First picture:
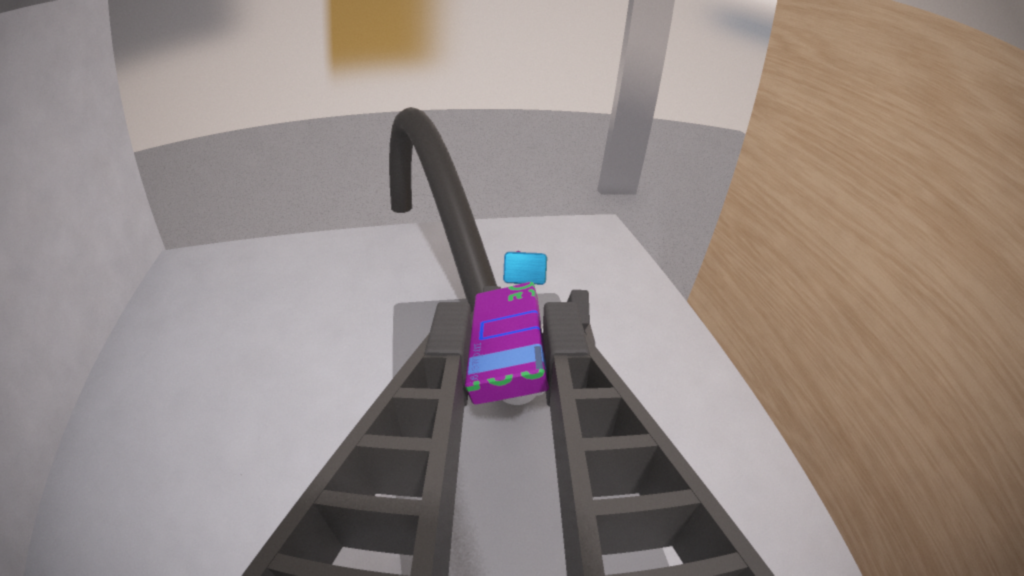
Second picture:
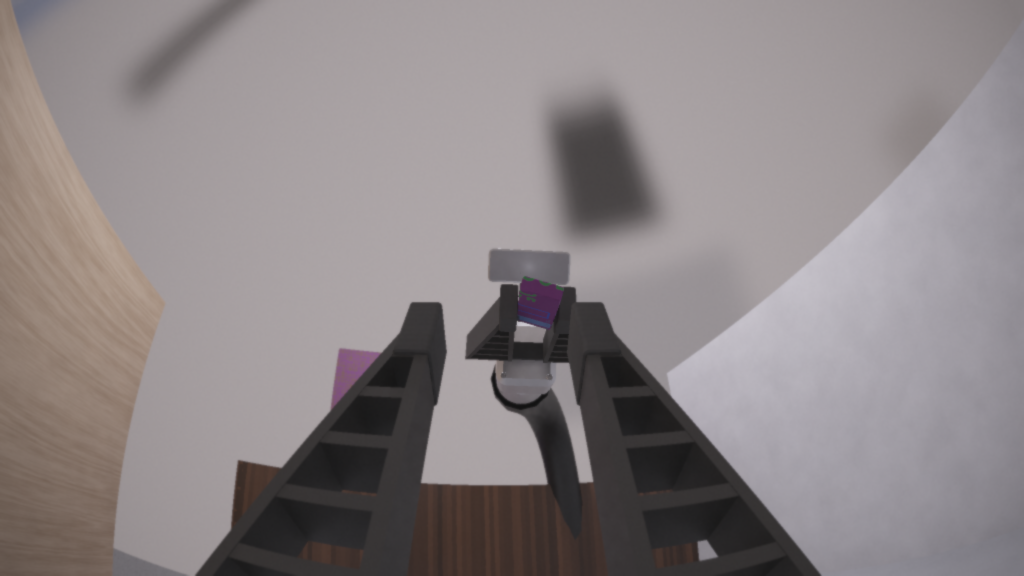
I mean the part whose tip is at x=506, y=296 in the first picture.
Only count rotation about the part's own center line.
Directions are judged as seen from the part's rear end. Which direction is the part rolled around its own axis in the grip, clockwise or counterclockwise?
counterclockwise
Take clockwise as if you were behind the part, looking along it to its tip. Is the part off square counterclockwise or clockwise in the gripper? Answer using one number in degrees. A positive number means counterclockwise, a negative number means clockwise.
15
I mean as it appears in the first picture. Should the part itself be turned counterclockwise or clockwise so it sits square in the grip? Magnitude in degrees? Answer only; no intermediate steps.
15° clockwise
